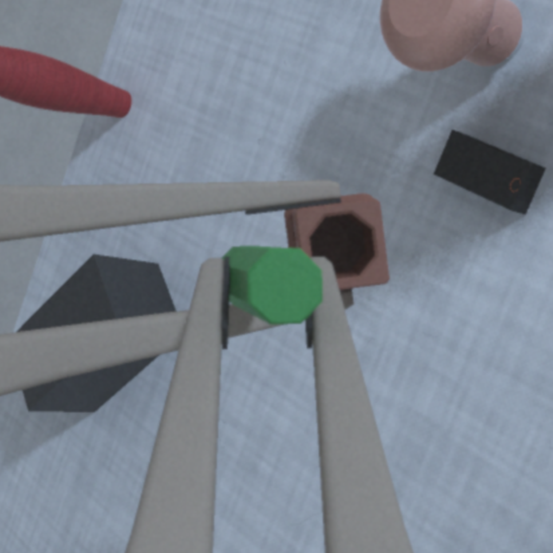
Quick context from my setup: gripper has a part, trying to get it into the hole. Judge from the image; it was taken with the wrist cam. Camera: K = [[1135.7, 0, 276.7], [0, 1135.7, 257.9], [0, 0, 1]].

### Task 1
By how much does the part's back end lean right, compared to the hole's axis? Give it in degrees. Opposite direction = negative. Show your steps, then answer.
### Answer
Tip at [244, 275]
30 mm back along its center line: [268, 281]
If it were straight, that would be at [241, 285]
The difference has a component of 27.0 px right
At about 6.47 px/mm, that's 27.0 / 6.47 = 4.2 mm
Its back end leans asin(4.2 / 30) = 8° that way, so its tip points left
=> +8

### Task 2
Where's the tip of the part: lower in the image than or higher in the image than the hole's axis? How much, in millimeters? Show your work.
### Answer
Tip at [244, 275], hole at [342, 246]
Gap along the axis ≈ 1.4 mm
Pushed straight in, it lands at [244, 274]
Its miss has a component of 28.4 px down in the image
Scale that way ≈ 5.49 px/mm
Offset = 28.4 / 5.49 = 5.2 mm
=> Lower, 5.2 mm

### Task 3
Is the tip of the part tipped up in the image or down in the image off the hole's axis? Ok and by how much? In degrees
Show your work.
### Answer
Tip at [244, 275]
30 mm back along its center line: [268, 281]
If it were straight, that would be at [241, 285]
The difference has a component of 3.5 px up in the image
At about 6.46 px/mm, that's 3.5 / 6.46 = 0.5 mm
Its back end leans asin(0.5 / 30) = 1° that way, so its tip points down in the image
=> Down, 1°

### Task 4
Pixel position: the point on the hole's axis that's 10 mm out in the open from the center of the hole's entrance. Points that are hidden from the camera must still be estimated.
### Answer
[346, 247]
